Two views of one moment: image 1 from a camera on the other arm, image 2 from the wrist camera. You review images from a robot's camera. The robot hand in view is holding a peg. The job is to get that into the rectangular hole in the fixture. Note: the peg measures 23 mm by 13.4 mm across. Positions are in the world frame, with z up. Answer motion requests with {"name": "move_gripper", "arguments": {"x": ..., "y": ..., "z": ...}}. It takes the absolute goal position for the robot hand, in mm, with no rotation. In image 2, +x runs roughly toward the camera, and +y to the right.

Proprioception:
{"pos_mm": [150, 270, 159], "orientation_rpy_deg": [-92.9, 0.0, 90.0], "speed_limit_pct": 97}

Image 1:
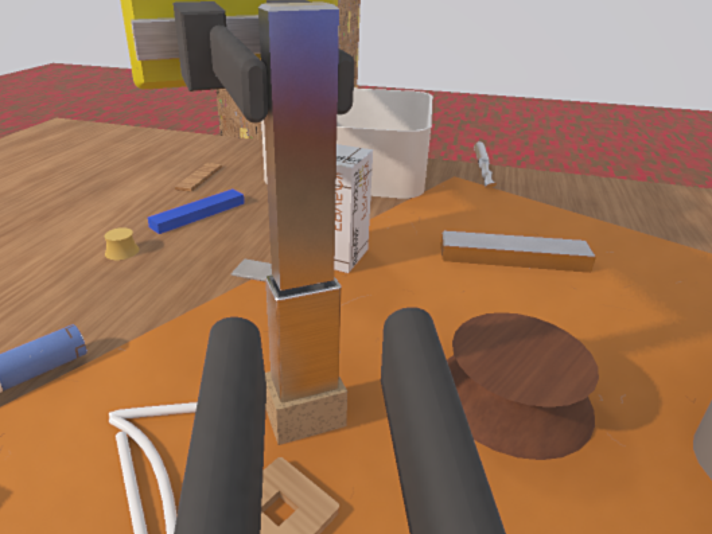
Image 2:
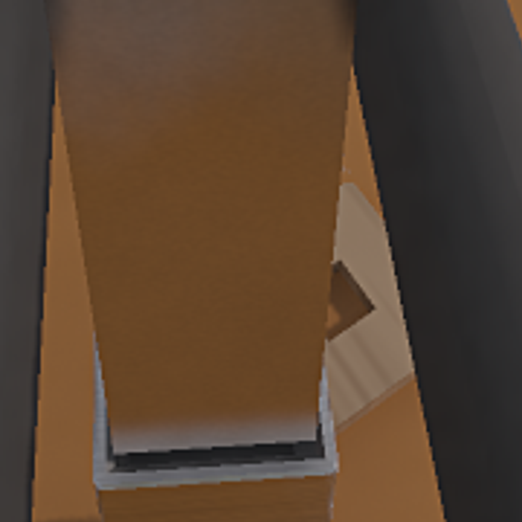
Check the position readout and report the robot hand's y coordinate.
270
